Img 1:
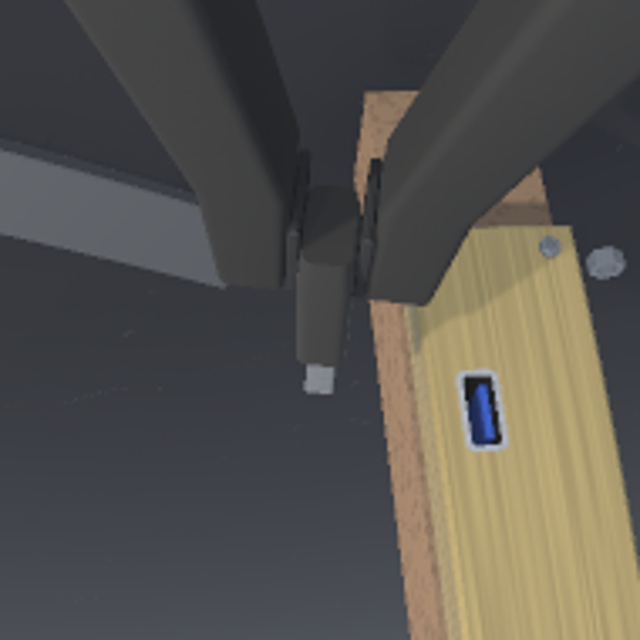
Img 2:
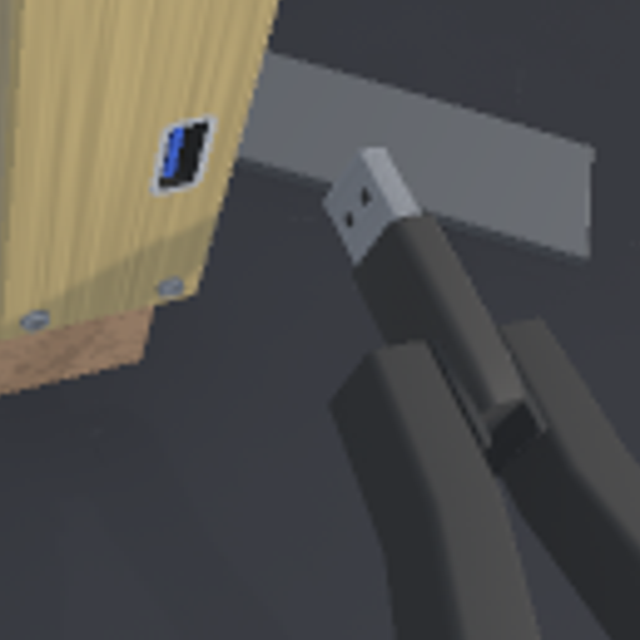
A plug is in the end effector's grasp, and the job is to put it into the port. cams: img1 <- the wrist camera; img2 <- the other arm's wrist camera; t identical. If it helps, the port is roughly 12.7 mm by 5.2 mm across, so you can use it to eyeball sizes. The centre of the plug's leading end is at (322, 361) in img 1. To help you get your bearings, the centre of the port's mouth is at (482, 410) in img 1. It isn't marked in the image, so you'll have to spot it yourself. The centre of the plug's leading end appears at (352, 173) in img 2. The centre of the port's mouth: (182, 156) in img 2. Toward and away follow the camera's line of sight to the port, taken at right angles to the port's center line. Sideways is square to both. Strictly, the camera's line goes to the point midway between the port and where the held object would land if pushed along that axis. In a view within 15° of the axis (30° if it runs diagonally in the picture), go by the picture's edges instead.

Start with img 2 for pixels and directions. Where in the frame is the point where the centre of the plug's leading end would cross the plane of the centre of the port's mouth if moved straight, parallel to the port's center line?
(346, 162)
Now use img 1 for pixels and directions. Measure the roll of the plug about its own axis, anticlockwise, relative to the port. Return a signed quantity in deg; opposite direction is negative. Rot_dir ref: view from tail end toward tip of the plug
-11
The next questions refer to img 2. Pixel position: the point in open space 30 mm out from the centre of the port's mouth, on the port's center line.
(275, 355)
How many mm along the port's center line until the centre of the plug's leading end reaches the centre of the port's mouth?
2.0 mm
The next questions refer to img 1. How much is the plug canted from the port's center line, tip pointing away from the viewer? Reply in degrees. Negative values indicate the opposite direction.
-1
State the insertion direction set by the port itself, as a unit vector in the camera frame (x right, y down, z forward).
[-0.09, 0.28, 0.95]
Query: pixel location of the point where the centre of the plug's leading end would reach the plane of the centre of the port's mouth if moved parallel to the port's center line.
(321, 366)
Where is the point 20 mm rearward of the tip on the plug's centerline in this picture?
(325, 300)
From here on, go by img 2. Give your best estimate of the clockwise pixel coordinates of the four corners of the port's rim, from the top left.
(170, 128), (209, 120), (194, 182), (156, 191)
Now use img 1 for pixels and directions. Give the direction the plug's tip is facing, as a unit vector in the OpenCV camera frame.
[-0.07, 0.32, 0.95]
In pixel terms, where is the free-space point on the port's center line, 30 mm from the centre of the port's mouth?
(524, 331)
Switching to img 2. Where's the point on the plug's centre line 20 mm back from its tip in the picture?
(416, 293)
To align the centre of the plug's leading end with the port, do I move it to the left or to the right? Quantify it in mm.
Left, 18.8 mm
